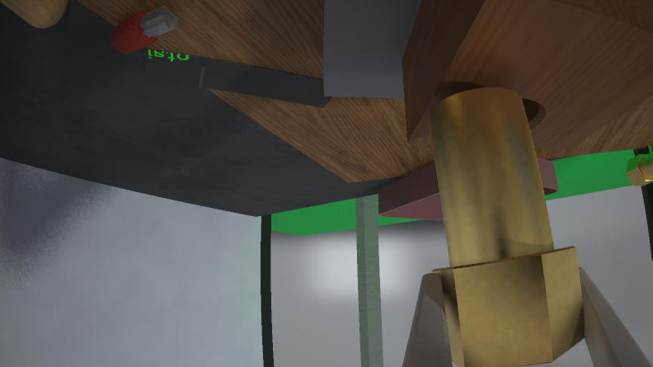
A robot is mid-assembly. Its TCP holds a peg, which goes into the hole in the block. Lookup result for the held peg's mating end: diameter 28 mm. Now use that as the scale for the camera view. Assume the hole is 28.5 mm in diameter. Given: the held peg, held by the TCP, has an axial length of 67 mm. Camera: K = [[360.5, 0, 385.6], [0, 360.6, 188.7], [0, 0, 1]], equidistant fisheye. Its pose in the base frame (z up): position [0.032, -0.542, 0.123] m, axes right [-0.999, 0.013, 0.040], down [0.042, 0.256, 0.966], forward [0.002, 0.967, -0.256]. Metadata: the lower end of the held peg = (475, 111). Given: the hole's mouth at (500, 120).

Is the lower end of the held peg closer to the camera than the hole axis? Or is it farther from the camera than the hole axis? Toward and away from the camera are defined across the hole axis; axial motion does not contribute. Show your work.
Tip at (475, 111), hole at (500, 120)
Gap along the axis ≈ 5.7 mm
Pushed straight in, it lands at (472, 93)
Its miss has a component of 30.2 px closer to the camera
Scale that way ≈ 1.37 px/mm
Offset = 30.2 / 1.37 = 22.0 mm
Final answer: Closer
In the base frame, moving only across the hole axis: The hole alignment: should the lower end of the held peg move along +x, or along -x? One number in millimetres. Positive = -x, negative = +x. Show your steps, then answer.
Move right ≈ 7.5 mm, along [-0.95, -0.32, 0.00]
Move farther from the camera ≈ 21.9 mm, along [-0.32, 0.95, 0.00]
x: 7.5 × -0.95 + 21.9 × -0.32 = -14.1 mm
Final answer: 14.1
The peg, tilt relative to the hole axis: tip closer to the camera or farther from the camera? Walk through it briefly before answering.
If it were straight, the peg would be seen about 64° from end-on
It's seen about 67° from end-on
Its tail end leans 67 - 64 = 3° farther from the camera, so its tip points closer to the camera
Final answer: Closer
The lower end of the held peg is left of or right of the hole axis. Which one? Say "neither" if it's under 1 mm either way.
Left
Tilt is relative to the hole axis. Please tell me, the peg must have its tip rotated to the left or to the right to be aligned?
To the right.
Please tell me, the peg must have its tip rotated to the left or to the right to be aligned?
To the right.
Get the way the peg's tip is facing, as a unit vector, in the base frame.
[0.08, -0.02, -1.00]
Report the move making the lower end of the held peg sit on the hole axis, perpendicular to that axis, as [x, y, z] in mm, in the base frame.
[-14.0, 18.5, 0.0]
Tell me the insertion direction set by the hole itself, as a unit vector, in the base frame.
[0.00, 0.00, -1.00]
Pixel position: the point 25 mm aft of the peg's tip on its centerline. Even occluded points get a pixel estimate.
(492, 195)
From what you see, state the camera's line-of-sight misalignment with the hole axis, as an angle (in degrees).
66
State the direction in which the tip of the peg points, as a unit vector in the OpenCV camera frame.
[-0.12, -0.97, 0.23]
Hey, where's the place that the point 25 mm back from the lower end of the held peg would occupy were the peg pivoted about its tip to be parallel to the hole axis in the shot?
(486, 195)
